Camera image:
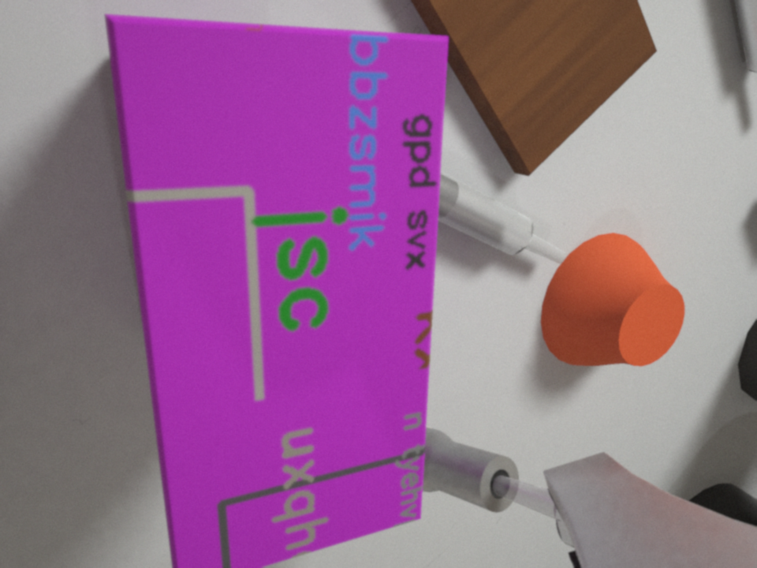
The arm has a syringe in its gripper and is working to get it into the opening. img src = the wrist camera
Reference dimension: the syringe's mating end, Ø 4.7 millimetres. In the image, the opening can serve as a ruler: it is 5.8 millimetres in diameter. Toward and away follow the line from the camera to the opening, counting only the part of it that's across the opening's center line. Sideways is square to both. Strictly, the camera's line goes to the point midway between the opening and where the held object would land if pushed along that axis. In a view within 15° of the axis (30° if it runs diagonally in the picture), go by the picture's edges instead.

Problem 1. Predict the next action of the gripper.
It's lined up and straight, so slide it straight in.
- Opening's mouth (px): x=500, y=484
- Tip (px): x=499, y=485
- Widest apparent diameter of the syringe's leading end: 20 px
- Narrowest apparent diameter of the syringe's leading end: 13 px
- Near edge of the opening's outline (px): x=490, y=480
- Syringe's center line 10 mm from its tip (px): x=539, y=499
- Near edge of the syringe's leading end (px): x=493, y=483
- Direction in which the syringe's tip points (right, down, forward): [-0.57, 0.03, 0.82]
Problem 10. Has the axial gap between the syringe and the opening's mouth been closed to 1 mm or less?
Yes
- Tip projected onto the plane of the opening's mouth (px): x=498, y=485
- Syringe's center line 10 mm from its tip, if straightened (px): x=539, y=499
